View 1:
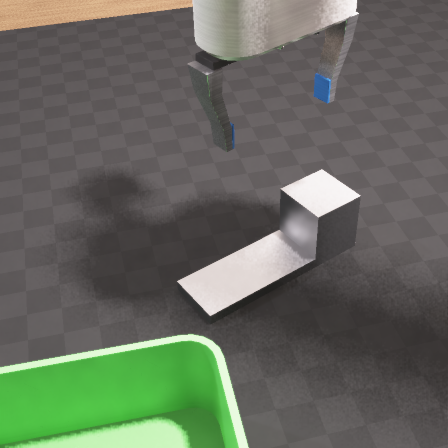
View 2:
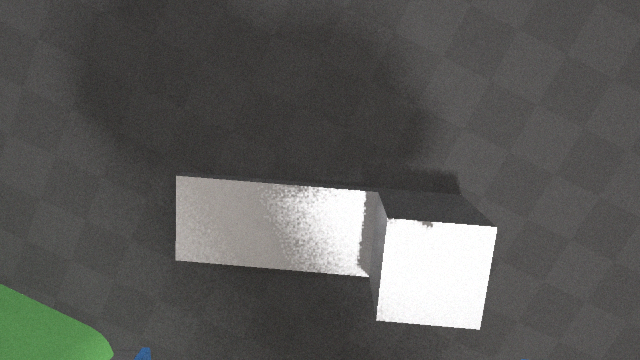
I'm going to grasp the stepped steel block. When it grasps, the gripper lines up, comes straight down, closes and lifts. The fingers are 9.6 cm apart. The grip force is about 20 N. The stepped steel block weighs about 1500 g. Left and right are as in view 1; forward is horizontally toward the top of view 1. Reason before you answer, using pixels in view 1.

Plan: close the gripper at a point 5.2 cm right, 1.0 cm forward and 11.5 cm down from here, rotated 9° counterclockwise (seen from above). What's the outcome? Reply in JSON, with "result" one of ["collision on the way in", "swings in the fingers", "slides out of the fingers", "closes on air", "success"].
Open fingertips: [299, 253] and [361, 200]
Their height above the table: 2.9 cm
Way in: clear.
The fingers overlap it by 2.8 cm from their tips.
Width at the pads: 5.1 cm
Once gripped, the pads press on it about 5° from head-on.
Weight: about 1500 g
Center of mass: [298, 233], 2.8 cm horizontally from the middle of where it's gripped
That's more twist than the pads can resist.
Answer: {"result": "swings in the fingers"}
